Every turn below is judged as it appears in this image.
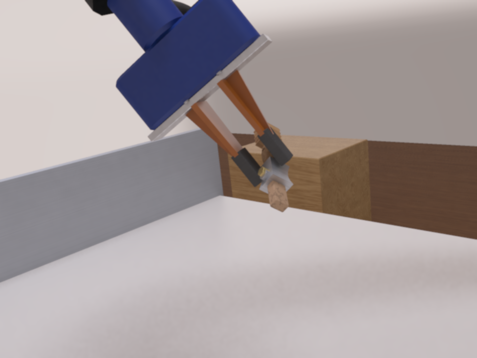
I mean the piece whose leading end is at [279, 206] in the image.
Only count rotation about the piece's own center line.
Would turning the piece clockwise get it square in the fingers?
yes
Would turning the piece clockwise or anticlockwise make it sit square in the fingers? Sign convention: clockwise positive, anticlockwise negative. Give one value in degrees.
15.9
